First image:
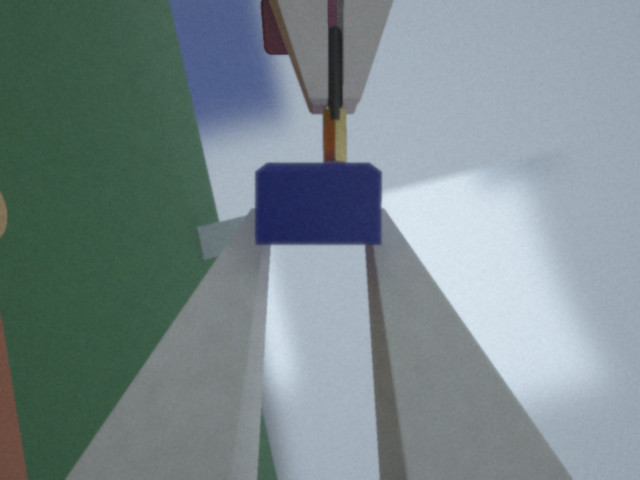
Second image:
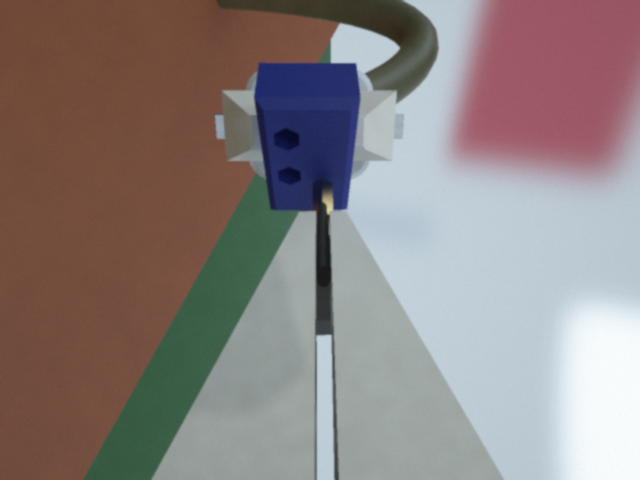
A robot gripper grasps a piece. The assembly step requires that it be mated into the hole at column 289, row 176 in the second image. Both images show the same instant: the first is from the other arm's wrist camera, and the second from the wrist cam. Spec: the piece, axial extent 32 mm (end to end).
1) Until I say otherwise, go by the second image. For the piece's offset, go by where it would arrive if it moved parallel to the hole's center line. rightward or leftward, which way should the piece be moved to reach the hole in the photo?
leftward
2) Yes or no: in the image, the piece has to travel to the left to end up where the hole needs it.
Yes
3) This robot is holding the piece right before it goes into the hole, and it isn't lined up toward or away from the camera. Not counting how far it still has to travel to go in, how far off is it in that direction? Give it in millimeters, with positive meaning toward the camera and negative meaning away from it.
-2.0 mm
